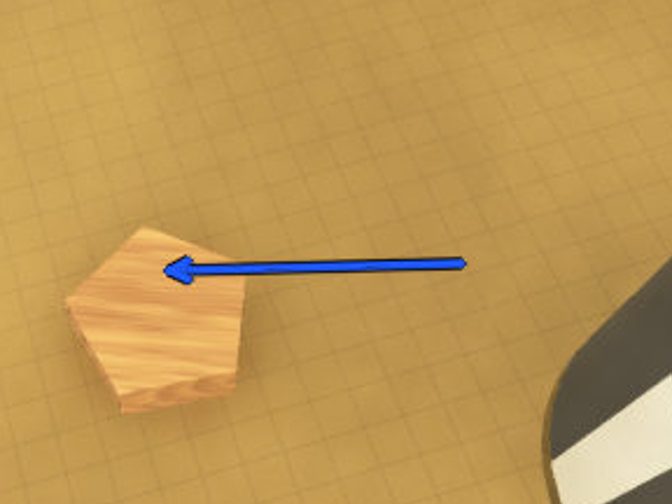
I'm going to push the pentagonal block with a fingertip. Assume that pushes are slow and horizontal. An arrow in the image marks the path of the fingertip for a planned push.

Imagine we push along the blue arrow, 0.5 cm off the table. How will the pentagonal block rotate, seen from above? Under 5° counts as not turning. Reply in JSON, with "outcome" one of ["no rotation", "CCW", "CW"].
{"outcome": "CCW"}
